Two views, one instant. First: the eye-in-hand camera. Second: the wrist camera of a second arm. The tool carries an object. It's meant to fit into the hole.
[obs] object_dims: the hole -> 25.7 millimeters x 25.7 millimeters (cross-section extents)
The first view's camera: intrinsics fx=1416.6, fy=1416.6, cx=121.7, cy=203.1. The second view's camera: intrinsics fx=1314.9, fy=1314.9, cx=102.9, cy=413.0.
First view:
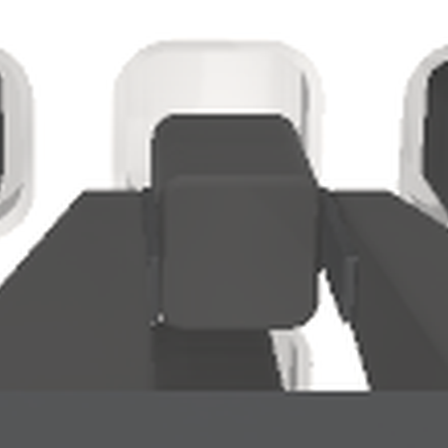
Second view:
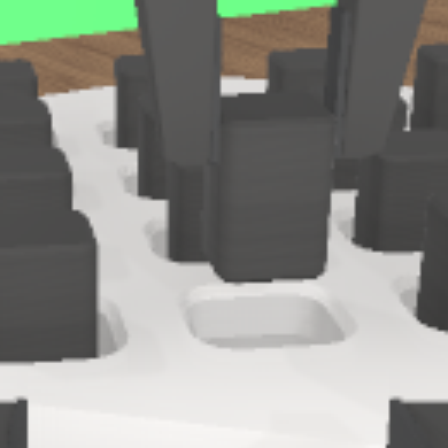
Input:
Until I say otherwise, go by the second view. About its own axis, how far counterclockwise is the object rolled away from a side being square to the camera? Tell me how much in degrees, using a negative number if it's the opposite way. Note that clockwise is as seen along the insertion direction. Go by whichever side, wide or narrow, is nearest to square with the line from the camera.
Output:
14
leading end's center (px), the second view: [262, 263]
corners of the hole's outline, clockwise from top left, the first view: [126, 53], [313, 53], [305, 229], [126, 229]
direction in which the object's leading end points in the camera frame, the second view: [0.01, 0.89, 0.46]
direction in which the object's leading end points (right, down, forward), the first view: [0.00, -0.33, 0.95]

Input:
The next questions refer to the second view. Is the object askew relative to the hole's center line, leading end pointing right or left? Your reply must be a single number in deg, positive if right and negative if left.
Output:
0

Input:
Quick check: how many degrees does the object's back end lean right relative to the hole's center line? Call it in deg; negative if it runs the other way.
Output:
0
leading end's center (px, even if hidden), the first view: [223, 181]

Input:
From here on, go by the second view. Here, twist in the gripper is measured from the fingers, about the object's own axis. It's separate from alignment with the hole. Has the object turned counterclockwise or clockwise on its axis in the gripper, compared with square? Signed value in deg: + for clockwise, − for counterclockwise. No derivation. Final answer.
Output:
0
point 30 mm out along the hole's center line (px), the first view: [233, 214]
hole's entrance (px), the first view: [217, 143]
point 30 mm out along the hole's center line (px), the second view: [273, 148]
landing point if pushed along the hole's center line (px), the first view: [219, 162]
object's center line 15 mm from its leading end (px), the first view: [231, 218]

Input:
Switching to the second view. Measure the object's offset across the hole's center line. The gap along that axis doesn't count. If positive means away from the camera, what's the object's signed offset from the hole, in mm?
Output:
+2.7 mm

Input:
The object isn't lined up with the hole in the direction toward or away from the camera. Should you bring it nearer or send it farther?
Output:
Nearer
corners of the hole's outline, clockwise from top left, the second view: [181, 290], [315, 282], [355, 337], [208, 346]
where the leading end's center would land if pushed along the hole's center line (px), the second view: [259, 307]
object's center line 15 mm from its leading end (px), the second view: [266, 181]

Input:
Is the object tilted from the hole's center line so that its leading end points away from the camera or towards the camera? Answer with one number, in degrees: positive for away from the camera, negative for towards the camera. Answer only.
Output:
0
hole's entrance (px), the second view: [264, 313]

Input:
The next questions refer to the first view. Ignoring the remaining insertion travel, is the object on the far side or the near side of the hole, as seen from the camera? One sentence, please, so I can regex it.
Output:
It is on the far side.

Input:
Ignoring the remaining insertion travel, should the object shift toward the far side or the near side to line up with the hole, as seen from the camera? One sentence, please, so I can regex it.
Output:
It should shift toward the near side.
